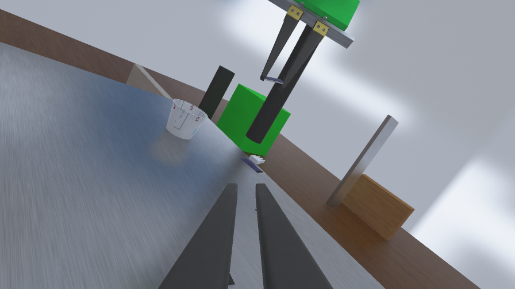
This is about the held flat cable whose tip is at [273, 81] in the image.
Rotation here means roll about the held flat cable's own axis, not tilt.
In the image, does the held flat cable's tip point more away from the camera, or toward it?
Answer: Toward

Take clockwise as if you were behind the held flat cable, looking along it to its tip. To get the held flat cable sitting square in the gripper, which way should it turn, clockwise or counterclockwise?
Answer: Counterclockwise

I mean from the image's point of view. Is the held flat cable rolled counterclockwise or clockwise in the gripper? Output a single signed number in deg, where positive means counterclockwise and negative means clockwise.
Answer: +18
